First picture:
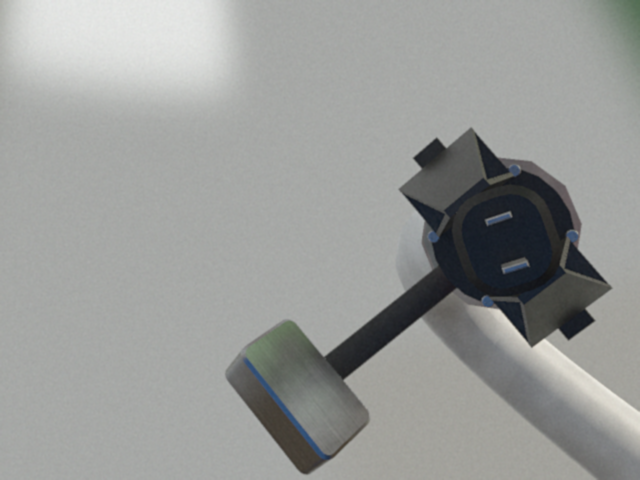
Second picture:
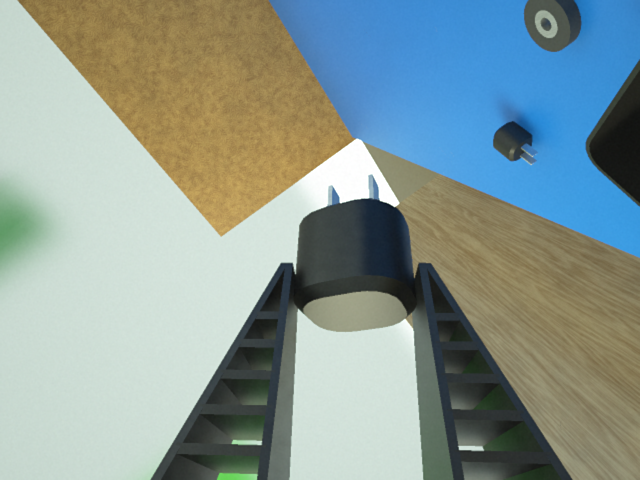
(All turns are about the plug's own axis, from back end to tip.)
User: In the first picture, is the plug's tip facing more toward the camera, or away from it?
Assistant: Toward

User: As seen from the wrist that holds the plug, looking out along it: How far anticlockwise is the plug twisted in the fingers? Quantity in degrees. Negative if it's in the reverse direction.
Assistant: 21
